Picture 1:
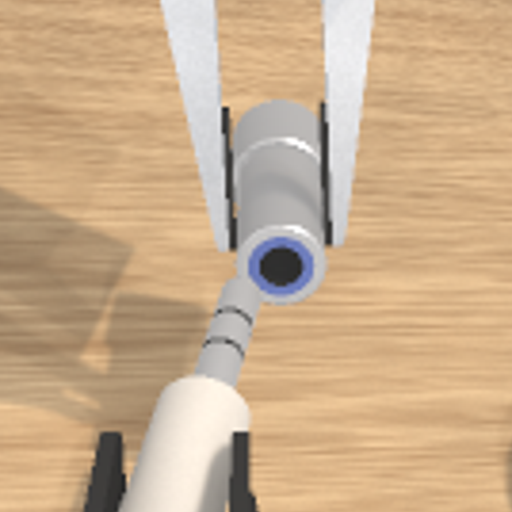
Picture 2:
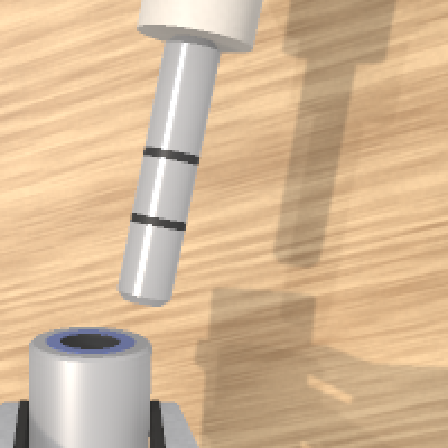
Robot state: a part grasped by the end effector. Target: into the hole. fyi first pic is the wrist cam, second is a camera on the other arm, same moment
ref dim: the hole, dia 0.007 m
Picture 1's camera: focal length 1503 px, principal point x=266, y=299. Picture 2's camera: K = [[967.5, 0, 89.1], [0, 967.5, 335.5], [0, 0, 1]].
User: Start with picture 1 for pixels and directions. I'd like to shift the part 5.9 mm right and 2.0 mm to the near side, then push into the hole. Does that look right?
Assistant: Not yet. Tilt the part's back end 10° right and 7° to the near side, pivoting on its tip. Then make that move, and push it straight in.
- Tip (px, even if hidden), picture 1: x=243, y=290
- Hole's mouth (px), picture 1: x=281, y=266
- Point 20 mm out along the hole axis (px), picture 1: x=282, y=330
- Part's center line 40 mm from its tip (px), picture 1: x=188, y=461
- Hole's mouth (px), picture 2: x=90, y=341
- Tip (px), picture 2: x=142, y=302
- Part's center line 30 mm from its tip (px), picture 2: x=194, y=39
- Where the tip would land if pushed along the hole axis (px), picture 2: x=141, y=338
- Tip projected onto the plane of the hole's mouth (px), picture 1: x=243, y=277
